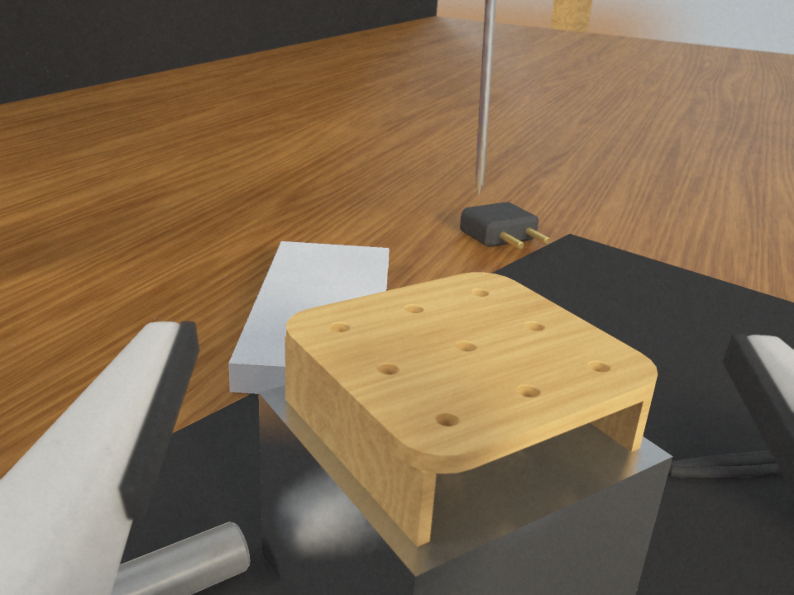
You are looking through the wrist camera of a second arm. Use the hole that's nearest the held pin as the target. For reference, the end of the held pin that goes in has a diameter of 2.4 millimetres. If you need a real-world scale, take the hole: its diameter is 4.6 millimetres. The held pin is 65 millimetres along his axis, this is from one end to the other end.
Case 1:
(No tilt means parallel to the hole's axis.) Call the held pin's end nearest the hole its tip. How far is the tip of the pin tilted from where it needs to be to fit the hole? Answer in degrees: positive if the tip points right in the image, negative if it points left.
+3°
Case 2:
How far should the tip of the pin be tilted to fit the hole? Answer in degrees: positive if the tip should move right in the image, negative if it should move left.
-3°
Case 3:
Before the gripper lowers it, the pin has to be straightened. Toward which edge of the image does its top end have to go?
Right
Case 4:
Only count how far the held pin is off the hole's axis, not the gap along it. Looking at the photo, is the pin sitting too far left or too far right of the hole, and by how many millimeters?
Too far left, 3 mm
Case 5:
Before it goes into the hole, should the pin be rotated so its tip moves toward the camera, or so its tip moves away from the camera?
It should be rotated so its tip moves toward the camera.
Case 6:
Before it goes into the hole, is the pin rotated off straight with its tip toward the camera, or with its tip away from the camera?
It's rotated with its tip away from the camera.
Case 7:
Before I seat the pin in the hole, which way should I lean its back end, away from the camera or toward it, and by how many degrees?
Away from the camera, by 2 degrees.
